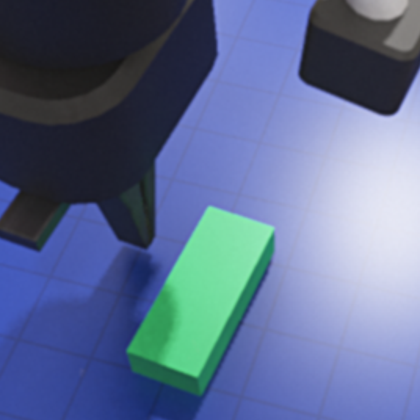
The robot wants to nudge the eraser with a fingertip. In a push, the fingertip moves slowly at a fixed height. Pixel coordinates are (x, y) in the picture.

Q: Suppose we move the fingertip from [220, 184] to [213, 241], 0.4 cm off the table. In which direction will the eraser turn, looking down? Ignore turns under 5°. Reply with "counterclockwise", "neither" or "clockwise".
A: neither
